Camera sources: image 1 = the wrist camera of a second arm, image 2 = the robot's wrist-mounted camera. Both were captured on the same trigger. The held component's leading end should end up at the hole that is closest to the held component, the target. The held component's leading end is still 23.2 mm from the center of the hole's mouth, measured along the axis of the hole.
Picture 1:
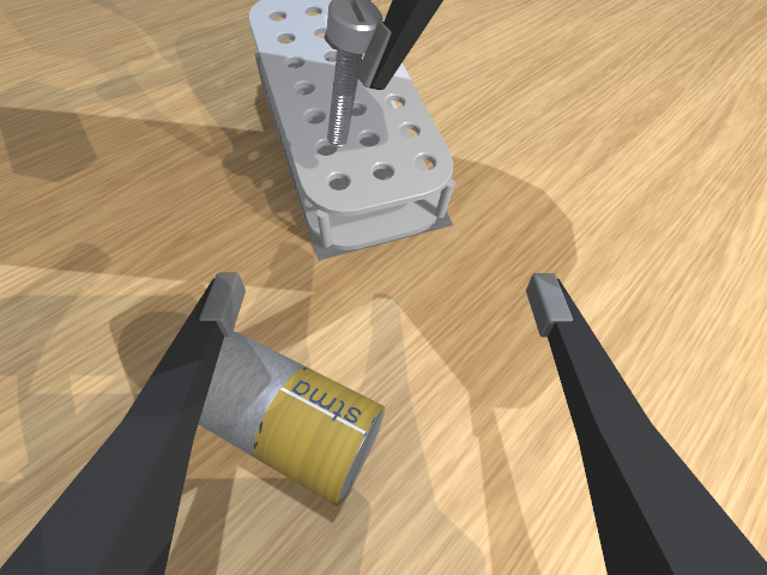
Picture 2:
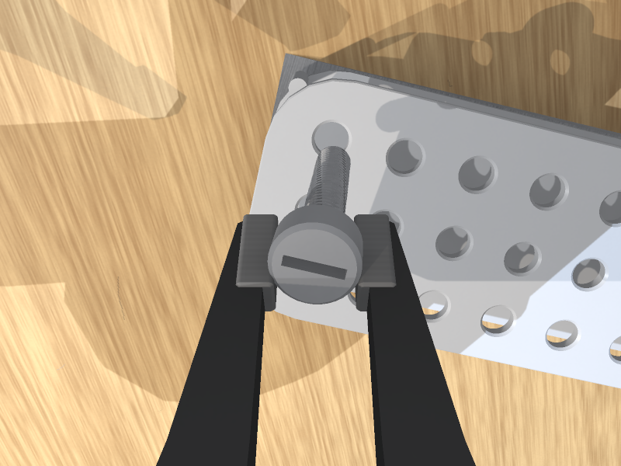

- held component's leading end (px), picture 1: (337,139)
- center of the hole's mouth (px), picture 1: (338,180)
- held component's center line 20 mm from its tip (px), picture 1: (343,95)
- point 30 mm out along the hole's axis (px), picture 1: (334,125)
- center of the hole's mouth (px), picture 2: (331,140)
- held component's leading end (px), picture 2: (333,161)
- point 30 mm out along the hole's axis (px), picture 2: (335,166)
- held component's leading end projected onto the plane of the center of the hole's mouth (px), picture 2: (331,141)
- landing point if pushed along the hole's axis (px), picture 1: (339,180)

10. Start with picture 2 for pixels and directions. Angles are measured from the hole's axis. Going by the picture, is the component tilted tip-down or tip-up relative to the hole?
tip-up

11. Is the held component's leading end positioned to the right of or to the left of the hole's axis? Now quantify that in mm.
0.2 mm left

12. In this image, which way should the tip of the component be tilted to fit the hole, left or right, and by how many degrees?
Left, 5 degrees

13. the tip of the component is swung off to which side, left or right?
right
